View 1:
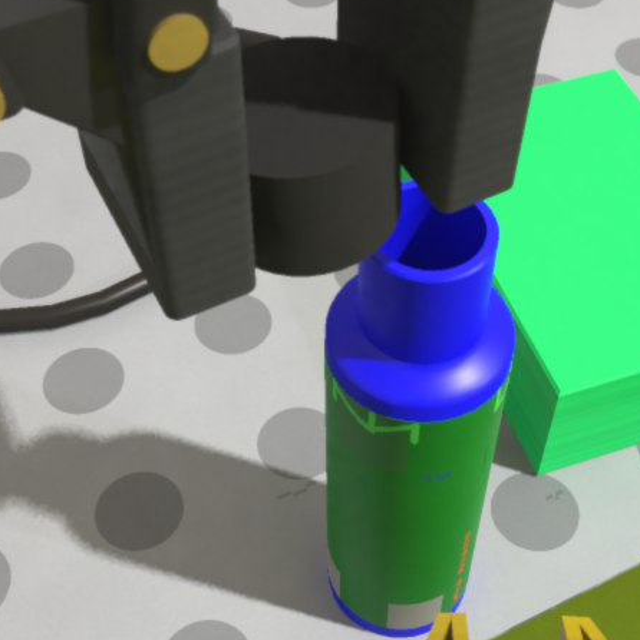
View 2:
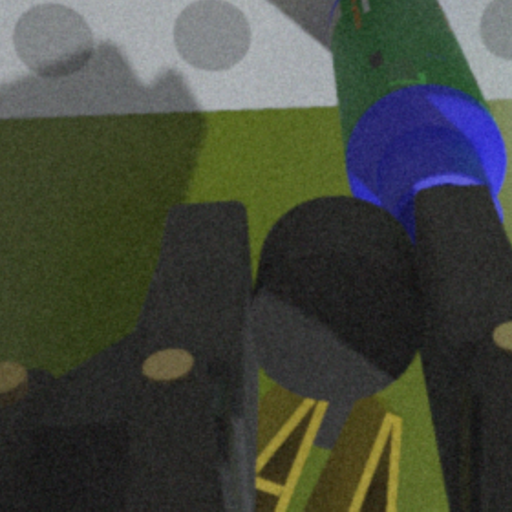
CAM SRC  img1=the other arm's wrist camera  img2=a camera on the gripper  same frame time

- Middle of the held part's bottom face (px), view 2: (338, 265)
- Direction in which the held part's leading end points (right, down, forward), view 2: [-0.03, -0.34, 0.94]
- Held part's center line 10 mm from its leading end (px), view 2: (336, 306)
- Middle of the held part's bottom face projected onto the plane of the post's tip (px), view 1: (309, 266)
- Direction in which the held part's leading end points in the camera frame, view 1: [0.06, 0.63, 0.78]
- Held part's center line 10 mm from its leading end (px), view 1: (299, 139)
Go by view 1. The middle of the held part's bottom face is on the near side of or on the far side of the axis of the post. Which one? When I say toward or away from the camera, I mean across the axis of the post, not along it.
Near side
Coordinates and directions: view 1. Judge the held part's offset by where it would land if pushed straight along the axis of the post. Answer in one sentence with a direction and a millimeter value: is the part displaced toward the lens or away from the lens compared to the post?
It is displaced 6.8 mm toward the lens.
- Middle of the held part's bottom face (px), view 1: (307, 205)
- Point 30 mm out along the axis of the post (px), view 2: (480, 351)
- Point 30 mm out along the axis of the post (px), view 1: (448, 22)
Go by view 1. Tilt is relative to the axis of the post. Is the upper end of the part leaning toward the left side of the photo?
Yes
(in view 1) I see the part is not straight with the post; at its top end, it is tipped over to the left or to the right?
It is tipped to the left.
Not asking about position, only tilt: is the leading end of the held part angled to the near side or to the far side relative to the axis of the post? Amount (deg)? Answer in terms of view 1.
Far side, 1°
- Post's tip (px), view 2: (444, 227)
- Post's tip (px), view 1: (429, 227)
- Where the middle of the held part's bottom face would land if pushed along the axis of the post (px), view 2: (334, 227)
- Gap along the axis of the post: 10.3 mm
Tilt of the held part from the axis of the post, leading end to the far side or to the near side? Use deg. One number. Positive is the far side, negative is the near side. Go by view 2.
1
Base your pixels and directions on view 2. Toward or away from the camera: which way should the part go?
Away from the camera
